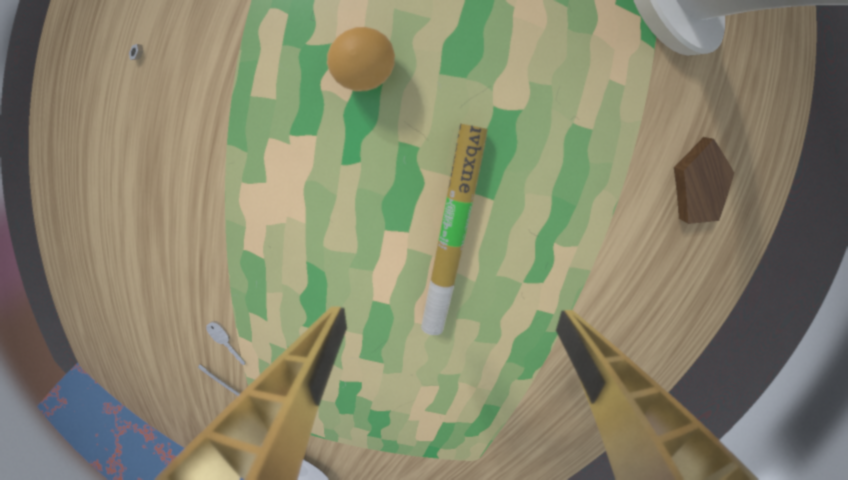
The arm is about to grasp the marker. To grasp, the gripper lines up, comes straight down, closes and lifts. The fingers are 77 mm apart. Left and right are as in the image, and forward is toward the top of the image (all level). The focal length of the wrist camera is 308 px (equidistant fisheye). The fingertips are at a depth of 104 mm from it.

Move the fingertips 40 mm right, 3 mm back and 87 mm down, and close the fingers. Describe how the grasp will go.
A finger hits the marker on the way in.

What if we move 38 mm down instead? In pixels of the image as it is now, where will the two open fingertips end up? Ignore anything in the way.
(365, 268) and (530, 272)

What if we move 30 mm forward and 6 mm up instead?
(330, 246) and (582, 252)

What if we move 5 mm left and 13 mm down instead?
(341, 297) and (535, 301)

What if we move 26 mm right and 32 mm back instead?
(419, 381) and (591, 372)
